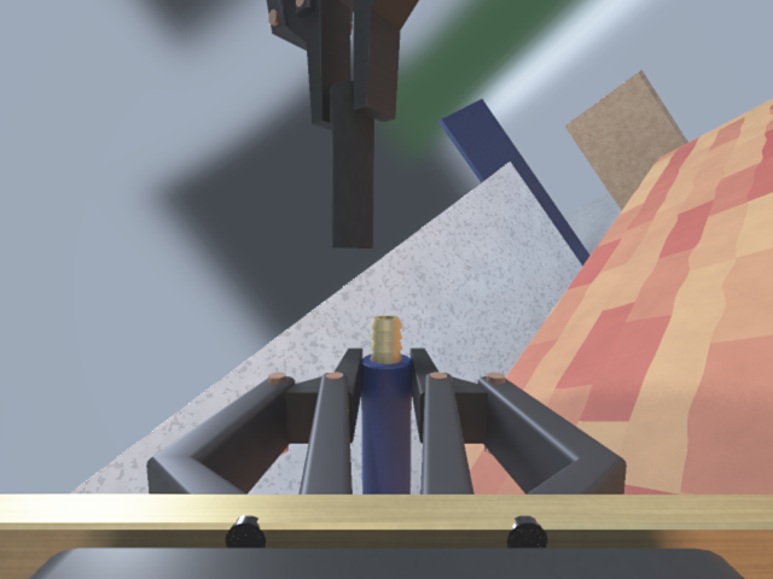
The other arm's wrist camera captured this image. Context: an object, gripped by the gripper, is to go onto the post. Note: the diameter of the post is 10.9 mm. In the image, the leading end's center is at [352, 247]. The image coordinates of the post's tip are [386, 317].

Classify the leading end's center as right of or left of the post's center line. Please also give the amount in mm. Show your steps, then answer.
Leading end at [352, 247], post at [386, 317]
Gap along the axis ≈ 23.1 mm
Pushed straight on, it lands at [353, 315]
Its miss has a component of 33.4 px left
Scale that way ≈ 2.95 px/mm
Offset = 33.4 / 2.95 = 11.3 mm
Answer: 11.3 mm left
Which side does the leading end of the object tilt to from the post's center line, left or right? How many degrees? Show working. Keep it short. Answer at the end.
Leading end at [352, 247]
50 mm back along its center line: [352, 91]
If it were straight, that would be at [350, 91]
The difference has a component of 2.1 px right
At about 3.12 px/mm, that's 2.1 / 3.12 = 0.7 mm
Its back end leans asin(0.7 / 50) = 1° that way, so its leading end points left
Answer: 1 degree left
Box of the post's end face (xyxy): [373, 315, 399, 320]
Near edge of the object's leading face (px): [351, 248]
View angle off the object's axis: 90 degrees
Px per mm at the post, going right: 3.0
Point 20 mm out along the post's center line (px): [386, 257]
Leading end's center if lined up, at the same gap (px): [386, 248]
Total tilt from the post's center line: 1 degree
